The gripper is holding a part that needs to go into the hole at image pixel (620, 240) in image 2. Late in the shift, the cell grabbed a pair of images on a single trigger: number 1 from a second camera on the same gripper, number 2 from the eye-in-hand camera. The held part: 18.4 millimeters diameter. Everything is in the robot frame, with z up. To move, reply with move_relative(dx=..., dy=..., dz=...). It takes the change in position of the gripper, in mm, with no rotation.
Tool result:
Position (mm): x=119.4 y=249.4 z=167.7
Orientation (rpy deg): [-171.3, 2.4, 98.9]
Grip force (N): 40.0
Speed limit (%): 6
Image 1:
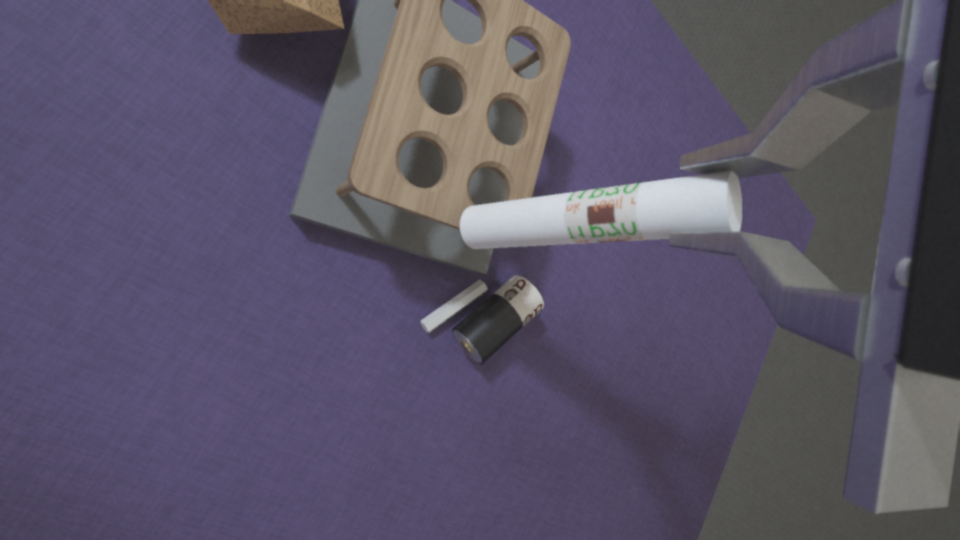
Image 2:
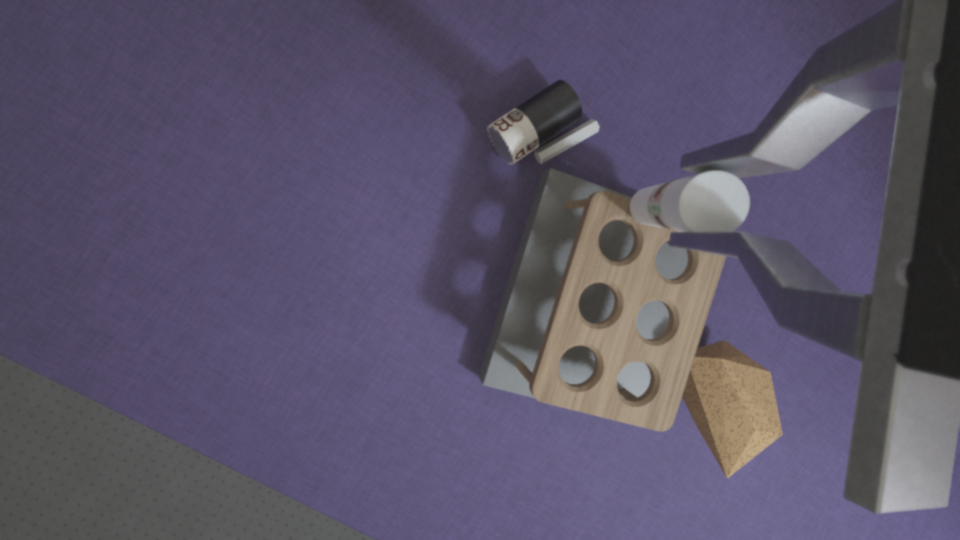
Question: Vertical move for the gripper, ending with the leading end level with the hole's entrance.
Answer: move_relative(dx=0.0, dy=0.0, dz=-4.9)
